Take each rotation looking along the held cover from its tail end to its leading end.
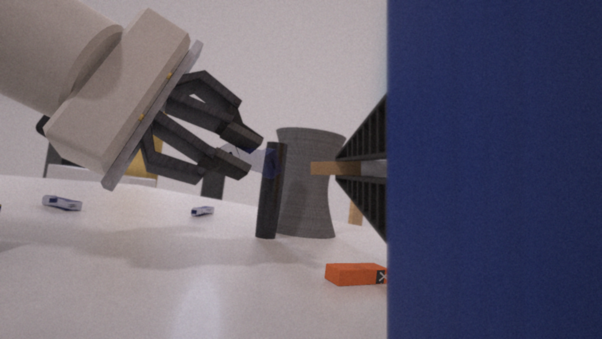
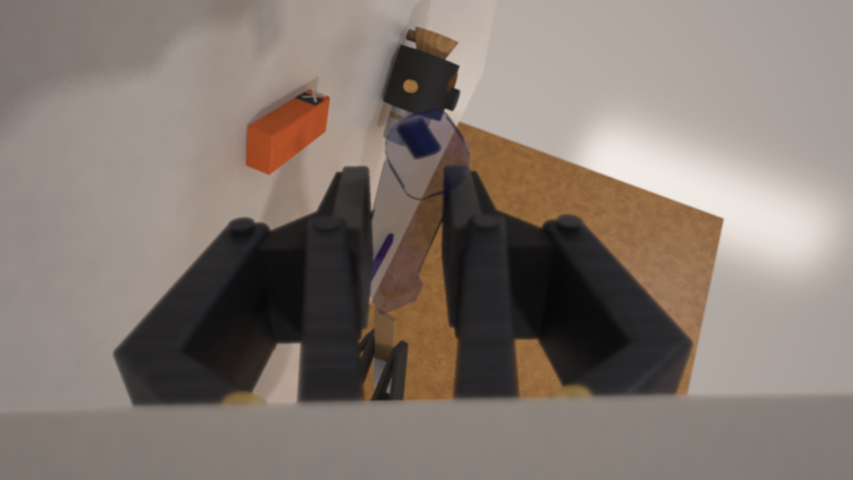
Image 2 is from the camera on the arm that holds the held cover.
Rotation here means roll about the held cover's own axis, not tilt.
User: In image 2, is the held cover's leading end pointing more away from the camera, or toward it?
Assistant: away
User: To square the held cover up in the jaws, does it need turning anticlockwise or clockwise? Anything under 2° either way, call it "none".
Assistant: clockwise
